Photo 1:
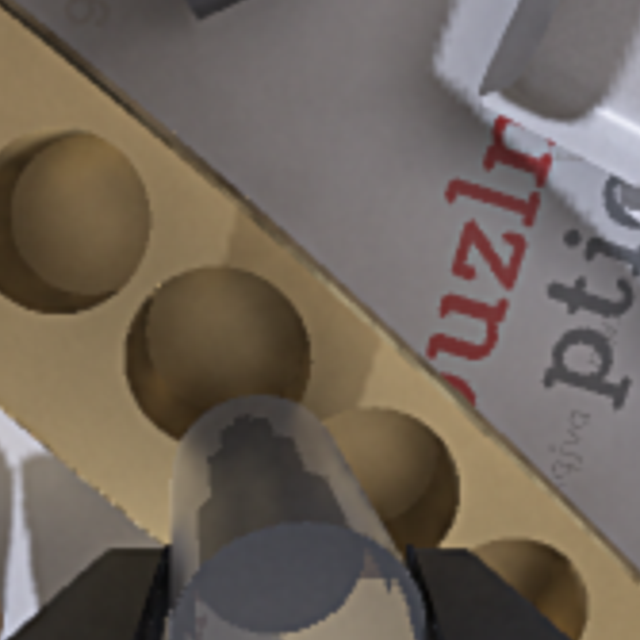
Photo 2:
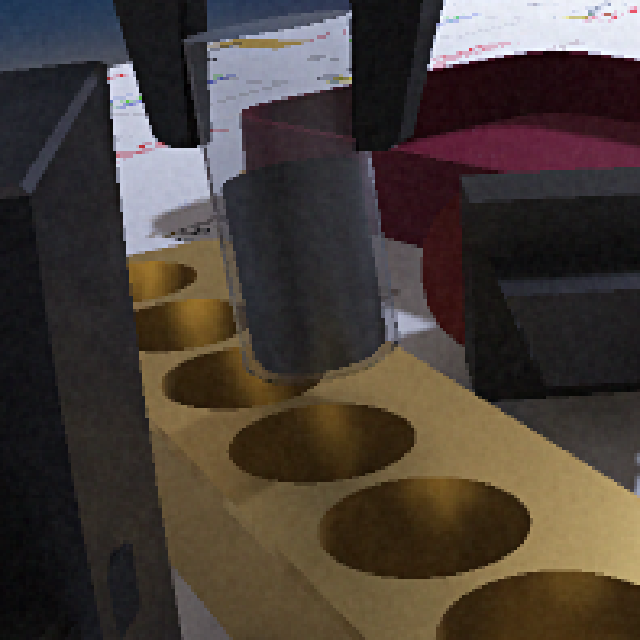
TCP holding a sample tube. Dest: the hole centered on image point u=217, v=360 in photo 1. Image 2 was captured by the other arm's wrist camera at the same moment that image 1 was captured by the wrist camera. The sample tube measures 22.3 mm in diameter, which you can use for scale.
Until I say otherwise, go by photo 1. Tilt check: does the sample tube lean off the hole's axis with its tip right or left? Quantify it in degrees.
6 deg left
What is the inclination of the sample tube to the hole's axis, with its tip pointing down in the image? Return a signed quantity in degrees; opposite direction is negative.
0
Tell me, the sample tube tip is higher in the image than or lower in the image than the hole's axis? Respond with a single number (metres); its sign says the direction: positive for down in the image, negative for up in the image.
0.0143
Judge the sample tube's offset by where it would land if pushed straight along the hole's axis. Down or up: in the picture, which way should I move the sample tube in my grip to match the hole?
up
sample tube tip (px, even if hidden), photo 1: (257, 476)
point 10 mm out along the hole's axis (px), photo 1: (211, 375)
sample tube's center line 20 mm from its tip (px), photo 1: (270, 530)
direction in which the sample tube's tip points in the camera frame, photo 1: [-0.11, -0.31, 0.94]
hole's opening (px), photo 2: (322, 441)
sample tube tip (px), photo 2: (322, 357)
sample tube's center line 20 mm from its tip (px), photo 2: (298, 222)
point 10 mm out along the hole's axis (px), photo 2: (315, 371)
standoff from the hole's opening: 0.0059 m
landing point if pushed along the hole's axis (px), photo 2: (326, 396)
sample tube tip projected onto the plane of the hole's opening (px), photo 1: (258, 463)
